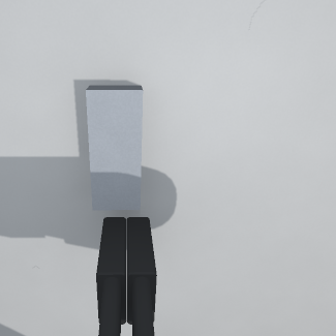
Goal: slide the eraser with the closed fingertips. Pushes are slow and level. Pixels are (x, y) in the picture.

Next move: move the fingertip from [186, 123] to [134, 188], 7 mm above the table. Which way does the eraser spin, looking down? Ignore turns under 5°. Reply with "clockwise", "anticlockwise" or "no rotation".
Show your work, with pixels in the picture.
In the picture, it goes mostly down.
The center of mass is at [116, 150].
The push's line passes right of the center of mass.
Pushing down, right of the center of mass, turns it clockwise.
Answer: clockwise
